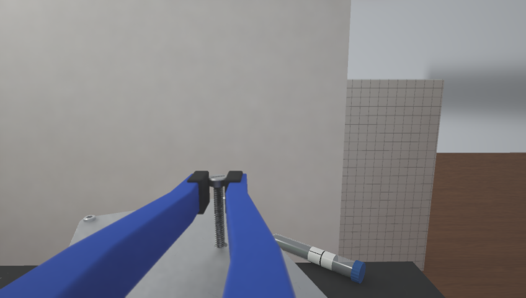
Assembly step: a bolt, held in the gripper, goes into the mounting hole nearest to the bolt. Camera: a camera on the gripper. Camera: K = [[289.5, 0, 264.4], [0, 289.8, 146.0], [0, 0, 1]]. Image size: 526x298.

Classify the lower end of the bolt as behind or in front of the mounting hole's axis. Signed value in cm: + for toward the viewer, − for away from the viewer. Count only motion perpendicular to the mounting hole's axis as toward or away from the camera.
0.4
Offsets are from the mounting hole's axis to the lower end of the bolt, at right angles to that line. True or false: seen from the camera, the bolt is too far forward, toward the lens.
True
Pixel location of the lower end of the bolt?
(220, 246)
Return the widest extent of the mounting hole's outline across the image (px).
13
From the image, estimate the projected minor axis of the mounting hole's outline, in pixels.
6
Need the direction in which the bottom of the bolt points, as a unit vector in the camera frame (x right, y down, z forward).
[0.00, 0.98, 0.18]
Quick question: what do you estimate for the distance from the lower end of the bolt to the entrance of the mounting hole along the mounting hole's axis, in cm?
0.2
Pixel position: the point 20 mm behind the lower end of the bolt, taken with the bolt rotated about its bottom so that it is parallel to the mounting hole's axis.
(218, 208)
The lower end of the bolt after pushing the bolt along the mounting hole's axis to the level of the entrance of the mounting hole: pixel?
(220, 249)
